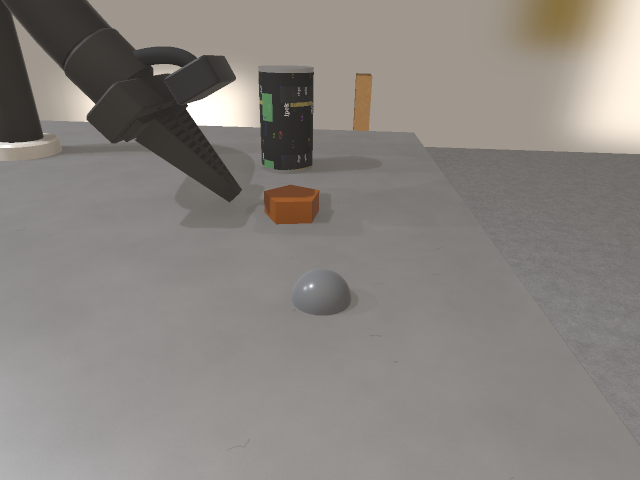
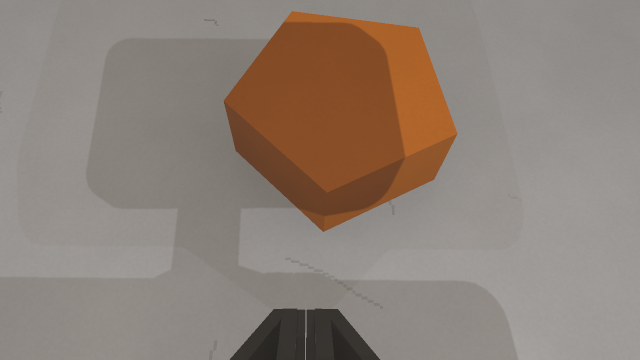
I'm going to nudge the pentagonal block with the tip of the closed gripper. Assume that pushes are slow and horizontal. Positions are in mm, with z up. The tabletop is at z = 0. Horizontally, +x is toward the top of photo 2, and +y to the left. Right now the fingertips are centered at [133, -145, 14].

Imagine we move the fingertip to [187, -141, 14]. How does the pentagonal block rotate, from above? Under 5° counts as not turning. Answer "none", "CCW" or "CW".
CW

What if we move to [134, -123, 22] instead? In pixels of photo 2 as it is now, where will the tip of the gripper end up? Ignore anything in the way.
[178, 327]
